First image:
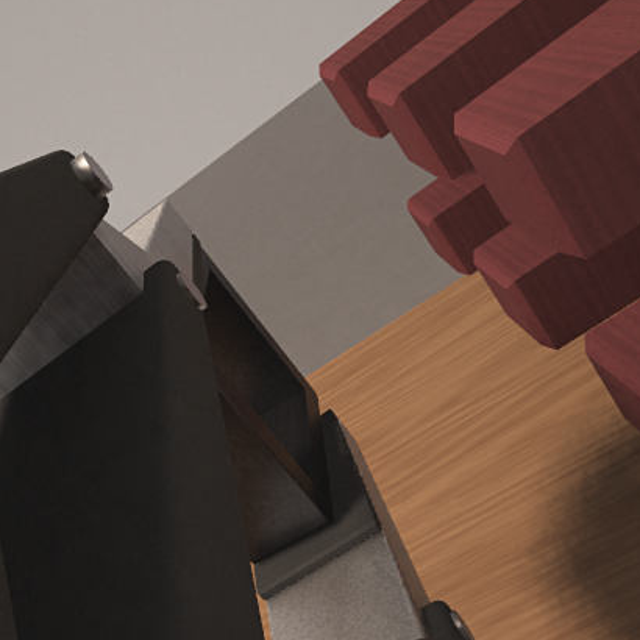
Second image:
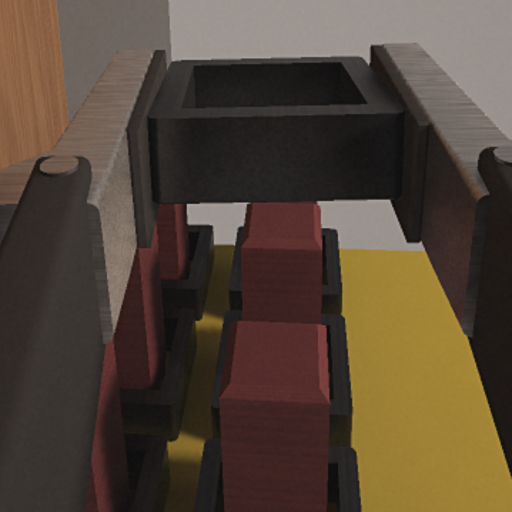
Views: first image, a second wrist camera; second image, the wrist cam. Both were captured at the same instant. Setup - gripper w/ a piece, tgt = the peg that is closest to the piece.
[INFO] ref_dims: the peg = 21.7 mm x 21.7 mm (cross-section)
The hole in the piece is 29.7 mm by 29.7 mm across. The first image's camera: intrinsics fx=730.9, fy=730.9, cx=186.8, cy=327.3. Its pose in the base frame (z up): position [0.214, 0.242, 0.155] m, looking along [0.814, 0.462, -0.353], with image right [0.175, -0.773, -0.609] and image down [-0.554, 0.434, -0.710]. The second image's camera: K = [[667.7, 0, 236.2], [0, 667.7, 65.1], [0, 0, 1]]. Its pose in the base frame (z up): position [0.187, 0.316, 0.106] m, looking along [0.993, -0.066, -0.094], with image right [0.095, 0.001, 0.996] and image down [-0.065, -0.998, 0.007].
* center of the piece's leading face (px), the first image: [258, 367]
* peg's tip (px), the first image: [504, 190]
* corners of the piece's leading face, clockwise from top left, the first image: [195, 237], [318, 395], [336, 528], [169, 327]
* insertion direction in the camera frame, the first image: [0.79, -0.57, -0.21]
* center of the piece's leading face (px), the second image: [271, 156]
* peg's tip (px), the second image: [276, 351]
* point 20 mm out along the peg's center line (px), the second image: [275, 272]
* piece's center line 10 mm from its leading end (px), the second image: [270, 104]
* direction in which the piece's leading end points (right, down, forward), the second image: [0.03, 0.97, 0.23]
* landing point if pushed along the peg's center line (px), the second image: [273, 354]
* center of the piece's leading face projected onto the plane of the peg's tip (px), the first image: [508, 194]

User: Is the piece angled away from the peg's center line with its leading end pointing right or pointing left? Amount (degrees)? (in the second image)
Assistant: 0°

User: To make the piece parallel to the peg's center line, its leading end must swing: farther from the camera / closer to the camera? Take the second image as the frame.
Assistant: farther

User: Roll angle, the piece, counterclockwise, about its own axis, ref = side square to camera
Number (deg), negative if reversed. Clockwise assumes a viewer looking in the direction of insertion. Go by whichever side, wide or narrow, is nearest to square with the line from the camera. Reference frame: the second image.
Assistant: 2

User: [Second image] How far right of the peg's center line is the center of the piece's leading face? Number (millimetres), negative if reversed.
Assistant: -0.6

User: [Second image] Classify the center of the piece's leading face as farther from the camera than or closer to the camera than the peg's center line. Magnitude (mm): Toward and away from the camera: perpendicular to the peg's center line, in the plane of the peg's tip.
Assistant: closer, 0.7 mm

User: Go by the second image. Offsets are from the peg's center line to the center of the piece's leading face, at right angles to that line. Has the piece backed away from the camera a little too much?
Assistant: No
